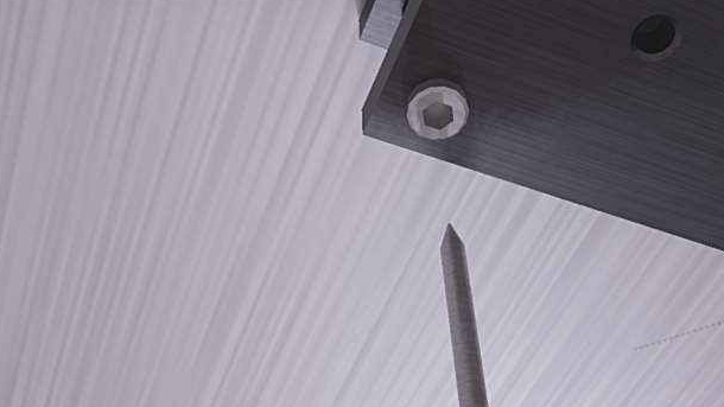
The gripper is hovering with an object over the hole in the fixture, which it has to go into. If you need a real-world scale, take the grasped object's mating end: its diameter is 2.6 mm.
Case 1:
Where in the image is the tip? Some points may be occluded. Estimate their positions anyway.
[449, 224]

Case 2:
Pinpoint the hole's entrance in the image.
[656, 38]

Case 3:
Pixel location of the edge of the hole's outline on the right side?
[676, 32]

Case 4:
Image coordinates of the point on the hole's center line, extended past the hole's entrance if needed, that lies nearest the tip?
[656, 39]

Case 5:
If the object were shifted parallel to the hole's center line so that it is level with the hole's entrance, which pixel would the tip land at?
[449, 223]

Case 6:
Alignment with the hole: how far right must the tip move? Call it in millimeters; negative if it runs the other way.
23.8

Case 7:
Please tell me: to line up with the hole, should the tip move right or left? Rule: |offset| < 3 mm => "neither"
right

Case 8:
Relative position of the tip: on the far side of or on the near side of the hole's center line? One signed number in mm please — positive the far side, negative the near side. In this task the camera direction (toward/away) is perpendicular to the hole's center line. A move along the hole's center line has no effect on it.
14.0

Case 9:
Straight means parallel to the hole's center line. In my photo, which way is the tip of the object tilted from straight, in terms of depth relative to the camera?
Toward the camera

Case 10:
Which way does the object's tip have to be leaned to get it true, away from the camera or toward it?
Away
